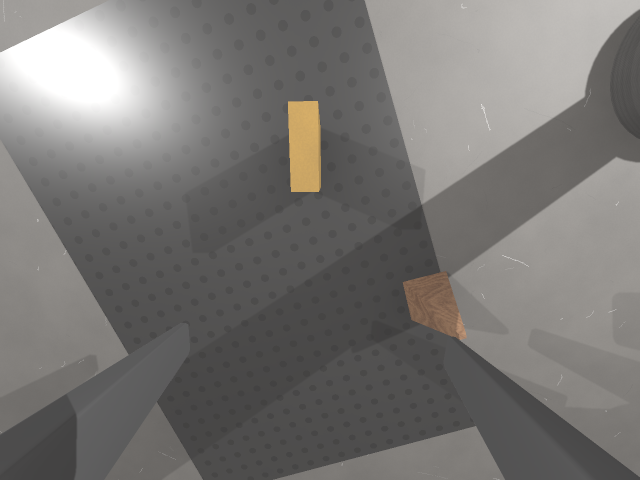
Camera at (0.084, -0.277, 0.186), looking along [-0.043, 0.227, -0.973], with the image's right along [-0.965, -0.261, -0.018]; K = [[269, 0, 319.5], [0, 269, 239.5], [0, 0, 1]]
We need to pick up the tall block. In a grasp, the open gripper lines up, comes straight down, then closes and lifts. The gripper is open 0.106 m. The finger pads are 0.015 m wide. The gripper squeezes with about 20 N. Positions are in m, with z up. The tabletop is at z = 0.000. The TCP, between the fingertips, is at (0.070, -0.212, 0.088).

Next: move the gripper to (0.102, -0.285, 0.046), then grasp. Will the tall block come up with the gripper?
Yes.
